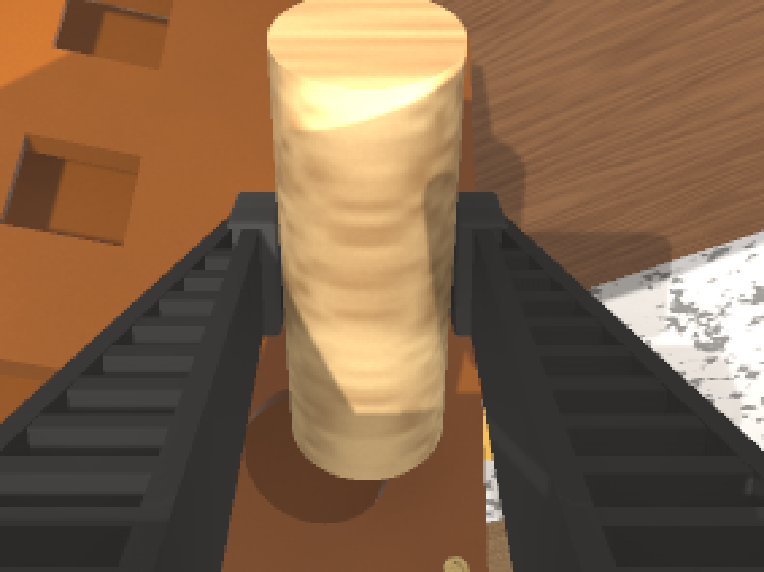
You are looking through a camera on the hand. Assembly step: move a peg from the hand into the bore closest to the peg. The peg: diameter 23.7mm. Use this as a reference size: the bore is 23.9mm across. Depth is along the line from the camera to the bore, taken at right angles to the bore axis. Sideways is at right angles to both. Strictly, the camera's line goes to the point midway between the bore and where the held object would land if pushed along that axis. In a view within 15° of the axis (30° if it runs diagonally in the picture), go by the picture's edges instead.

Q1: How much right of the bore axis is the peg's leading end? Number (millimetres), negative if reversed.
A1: 4.2
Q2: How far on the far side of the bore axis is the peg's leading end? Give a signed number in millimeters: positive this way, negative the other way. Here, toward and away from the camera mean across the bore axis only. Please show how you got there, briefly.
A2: Leading end at (367, 420), bore at (318, 451)
Gap along the axis ≈ 6.4 mm
Pushed straight in, it lands at (356, 438)
Its miss has a component of 31.3 px farther from the camera
Scale that way ≈ 5.51 px/mm
Offset = 31.3 / 5.51 = 5.7 mm
Answer: 5.7
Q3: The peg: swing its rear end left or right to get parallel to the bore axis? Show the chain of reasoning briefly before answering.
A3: Leading end at (367, 420)
50 mm back along its center line: (367, 158)
If it were straight, that would be at (479, 235)
The difference has a component of 137.5 px left
At about 7.98 px/mm, that's 137.5 / 7.98 = 17.2 mm
Its rear end leans asin(17.2 / 50) = 20° that way, so its leading end points right
Answer: Right
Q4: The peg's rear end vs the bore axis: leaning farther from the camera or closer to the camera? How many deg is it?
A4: Farther, 6°
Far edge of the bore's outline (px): (350, 396)
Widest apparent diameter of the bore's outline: 151 px
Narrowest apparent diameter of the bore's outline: 133 px
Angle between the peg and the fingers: 71°
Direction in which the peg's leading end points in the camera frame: [0.00, 0.77, 0.64]
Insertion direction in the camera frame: [-0.27, 0.57, 0.77]
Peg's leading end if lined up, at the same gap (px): (328, 433)
